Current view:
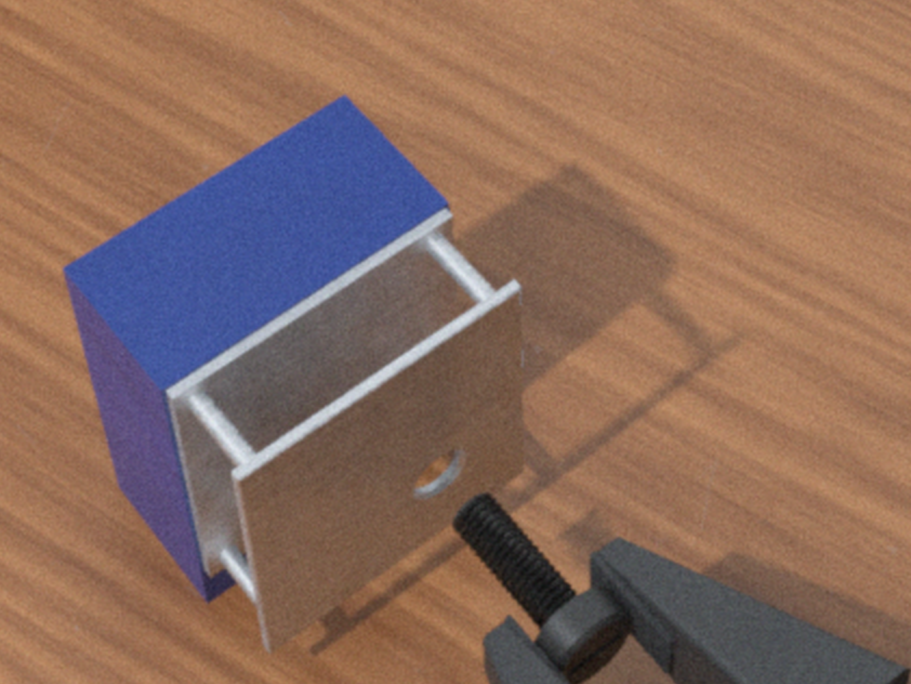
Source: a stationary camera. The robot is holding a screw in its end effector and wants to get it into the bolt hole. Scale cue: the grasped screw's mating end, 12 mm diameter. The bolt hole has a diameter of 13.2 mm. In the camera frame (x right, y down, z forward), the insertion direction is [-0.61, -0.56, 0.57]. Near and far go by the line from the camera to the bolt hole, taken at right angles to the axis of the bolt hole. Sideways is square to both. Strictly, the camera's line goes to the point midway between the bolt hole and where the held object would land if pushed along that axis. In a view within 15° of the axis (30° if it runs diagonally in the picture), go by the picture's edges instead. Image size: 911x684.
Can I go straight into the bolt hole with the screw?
Yes. It's lined up and straight, so guide it straight in.
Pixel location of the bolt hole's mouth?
(440, 474)
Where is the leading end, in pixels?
(471, 510)
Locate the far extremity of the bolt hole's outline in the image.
(447, 483)
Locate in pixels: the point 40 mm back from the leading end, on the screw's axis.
(582, 639)
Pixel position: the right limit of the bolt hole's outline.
(461, 455)
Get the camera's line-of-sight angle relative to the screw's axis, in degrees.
67°
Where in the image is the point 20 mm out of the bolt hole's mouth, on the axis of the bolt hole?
(493, 536)
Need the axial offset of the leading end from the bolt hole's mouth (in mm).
11.8 mm
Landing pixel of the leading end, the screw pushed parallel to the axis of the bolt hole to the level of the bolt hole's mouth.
(440, 474)
